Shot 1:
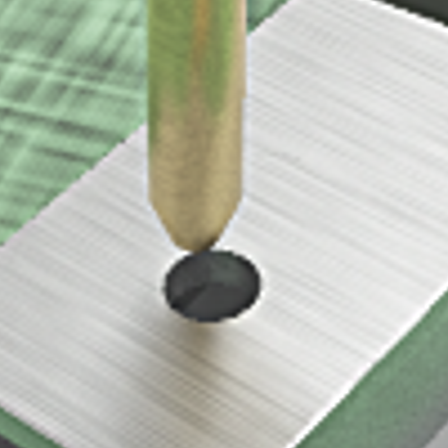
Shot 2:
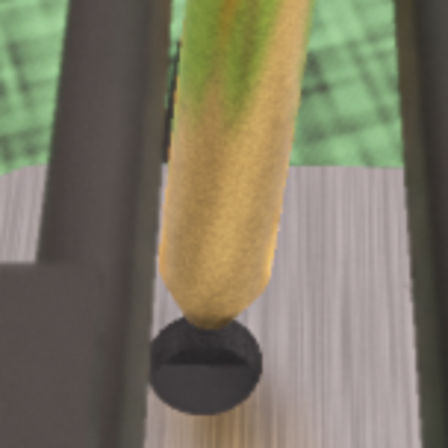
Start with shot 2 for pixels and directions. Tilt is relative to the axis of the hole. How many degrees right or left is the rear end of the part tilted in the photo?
5.5° right.
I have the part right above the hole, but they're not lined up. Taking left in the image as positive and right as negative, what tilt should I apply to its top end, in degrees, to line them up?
5.5°
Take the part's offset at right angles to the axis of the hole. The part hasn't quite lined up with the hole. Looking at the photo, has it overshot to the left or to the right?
It has overshot to the right.
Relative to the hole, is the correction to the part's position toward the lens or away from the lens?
Toward the lens
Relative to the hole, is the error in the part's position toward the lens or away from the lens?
Away from the lens
